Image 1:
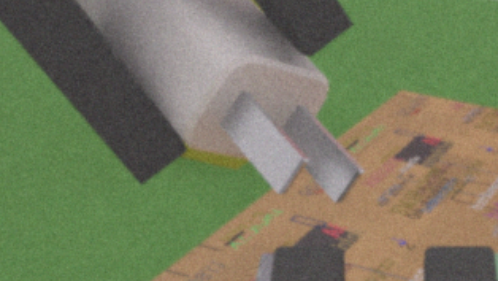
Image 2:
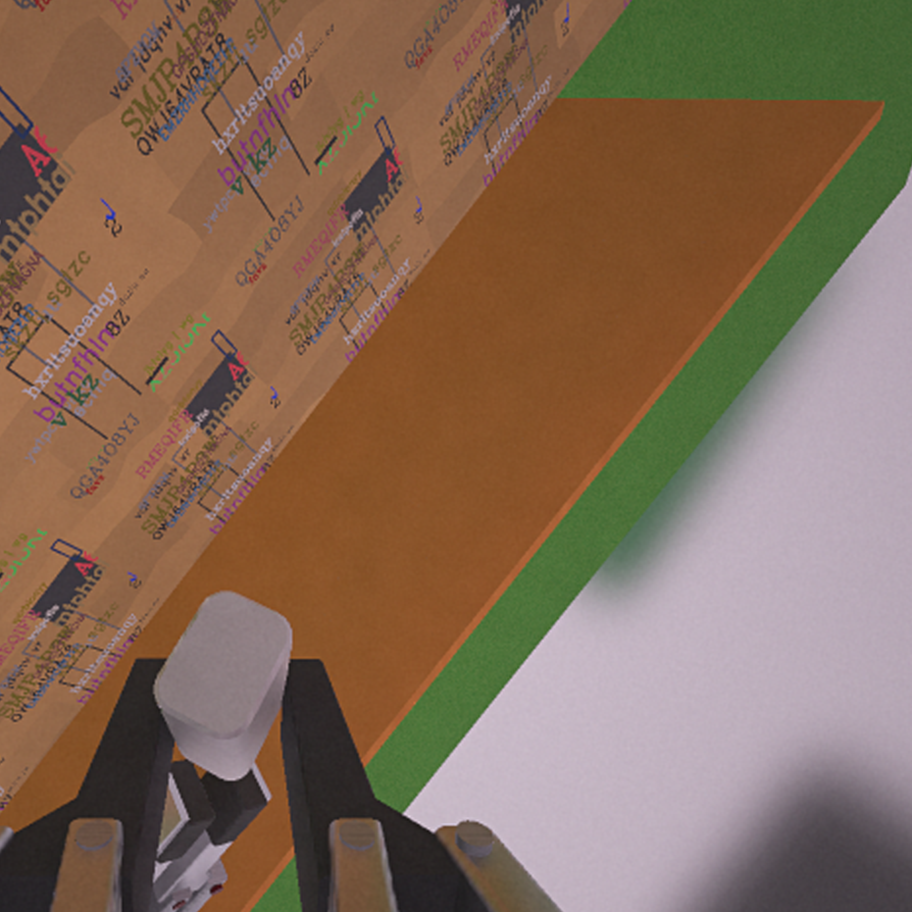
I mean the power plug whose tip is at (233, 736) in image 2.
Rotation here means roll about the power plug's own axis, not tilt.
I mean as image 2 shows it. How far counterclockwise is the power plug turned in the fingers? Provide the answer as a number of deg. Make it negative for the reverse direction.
-28
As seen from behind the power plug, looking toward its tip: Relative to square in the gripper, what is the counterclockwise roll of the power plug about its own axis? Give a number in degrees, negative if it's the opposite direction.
-28
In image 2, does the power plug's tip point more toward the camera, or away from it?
away
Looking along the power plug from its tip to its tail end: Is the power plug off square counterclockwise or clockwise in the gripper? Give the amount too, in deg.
counterclockwise, 28°
